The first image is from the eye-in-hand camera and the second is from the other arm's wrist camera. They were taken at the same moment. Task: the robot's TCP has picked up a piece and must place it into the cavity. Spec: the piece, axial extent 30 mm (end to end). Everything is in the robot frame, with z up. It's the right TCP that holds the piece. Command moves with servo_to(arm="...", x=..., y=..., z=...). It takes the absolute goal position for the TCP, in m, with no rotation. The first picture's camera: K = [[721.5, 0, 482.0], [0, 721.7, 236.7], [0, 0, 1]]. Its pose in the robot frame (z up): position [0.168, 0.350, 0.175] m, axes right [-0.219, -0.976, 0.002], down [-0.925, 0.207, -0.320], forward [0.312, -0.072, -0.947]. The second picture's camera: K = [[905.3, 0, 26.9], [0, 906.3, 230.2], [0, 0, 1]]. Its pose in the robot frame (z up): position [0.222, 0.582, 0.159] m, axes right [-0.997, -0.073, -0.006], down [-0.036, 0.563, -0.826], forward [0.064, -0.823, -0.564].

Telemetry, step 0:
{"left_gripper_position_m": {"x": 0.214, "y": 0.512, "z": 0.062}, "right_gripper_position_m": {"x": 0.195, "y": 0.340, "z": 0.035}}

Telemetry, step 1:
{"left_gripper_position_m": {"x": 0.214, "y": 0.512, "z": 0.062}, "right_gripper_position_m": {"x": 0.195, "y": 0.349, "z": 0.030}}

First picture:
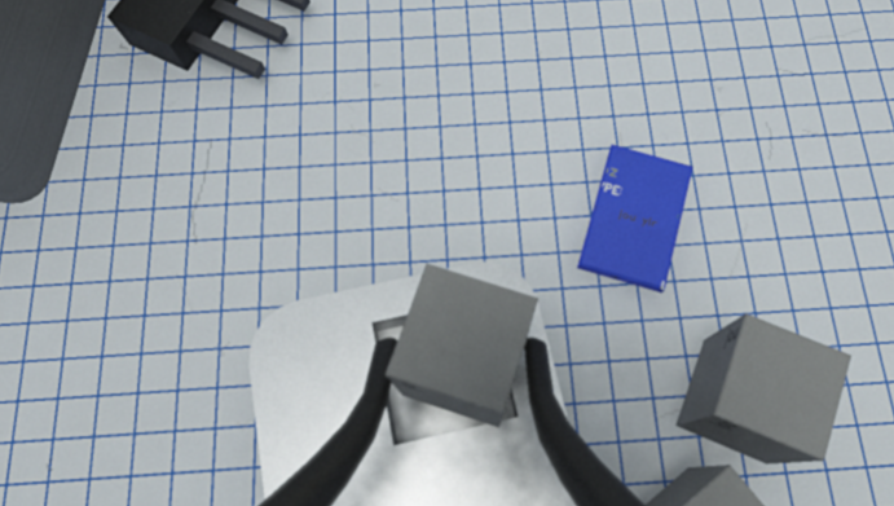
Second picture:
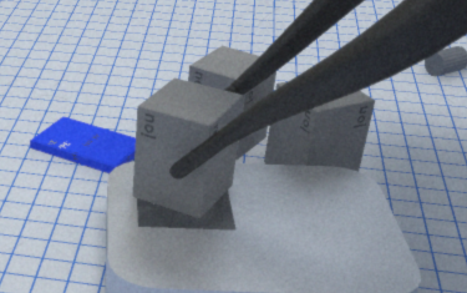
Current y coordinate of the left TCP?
0.512
